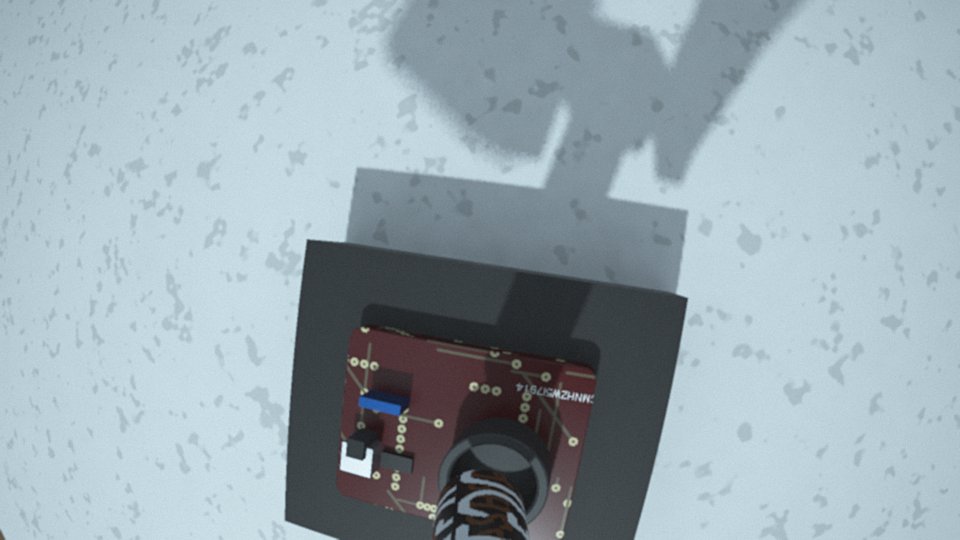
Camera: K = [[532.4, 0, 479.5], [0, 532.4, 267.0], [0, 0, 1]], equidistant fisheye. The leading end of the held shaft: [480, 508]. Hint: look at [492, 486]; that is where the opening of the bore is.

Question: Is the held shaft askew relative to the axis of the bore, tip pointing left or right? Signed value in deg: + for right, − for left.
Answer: -10
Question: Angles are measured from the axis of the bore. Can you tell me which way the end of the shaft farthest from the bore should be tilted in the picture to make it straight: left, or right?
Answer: Left
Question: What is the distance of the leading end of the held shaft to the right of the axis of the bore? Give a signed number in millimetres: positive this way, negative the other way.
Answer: 0
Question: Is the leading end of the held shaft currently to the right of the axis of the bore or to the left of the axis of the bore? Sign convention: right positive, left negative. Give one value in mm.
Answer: 0
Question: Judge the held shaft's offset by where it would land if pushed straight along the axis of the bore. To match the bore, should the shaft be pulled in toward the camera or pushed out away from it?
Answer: Pushed out
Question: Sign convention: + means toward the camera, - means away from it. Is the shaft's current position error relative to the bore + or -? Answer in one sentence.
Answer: The error is +.
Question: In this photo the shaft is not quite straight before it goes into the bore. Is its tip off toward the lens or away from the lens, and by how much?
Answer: Away from the lens, 4°
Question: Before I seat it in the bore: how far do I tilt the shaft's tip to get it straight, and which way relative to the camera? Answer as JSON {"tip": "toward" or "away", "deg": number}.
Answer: {"tip": "toward", "deg": 4}
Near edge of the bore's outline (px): [507, 448]
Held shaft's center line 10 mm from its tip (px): [480, 533]
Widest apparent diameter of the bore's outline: 89 px
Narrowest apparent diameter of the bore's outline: 78 px
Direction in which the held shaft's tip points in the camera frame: [0.00, 0.00, 1.00]
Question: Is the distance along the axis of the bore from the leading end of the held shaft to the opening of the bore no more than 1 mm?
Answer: No
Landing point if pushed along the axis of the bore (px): [491, 482]
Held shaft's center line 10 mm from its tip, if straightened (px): [469, 533]
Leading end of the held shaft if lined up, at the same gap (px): [480, 513]
